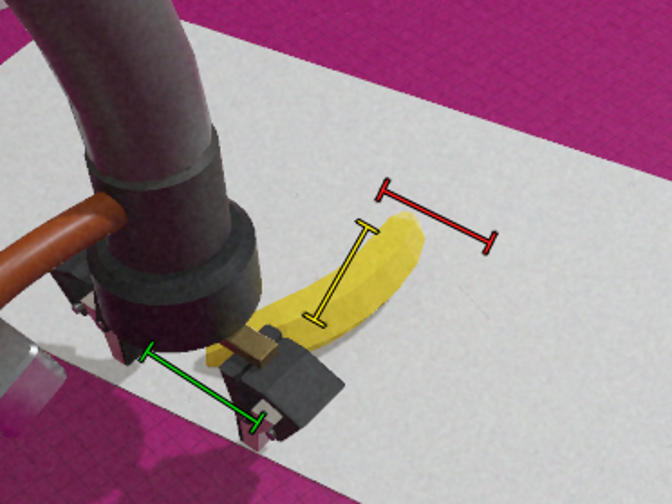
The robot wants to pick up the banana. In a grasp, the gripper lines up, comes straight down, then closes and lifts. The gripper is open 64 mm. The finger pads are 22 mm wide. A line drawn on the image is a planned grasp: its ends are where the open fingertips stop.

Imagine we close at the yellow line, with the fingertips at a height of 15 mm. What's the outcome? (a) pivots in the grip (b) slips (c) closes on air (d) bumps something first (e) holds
d
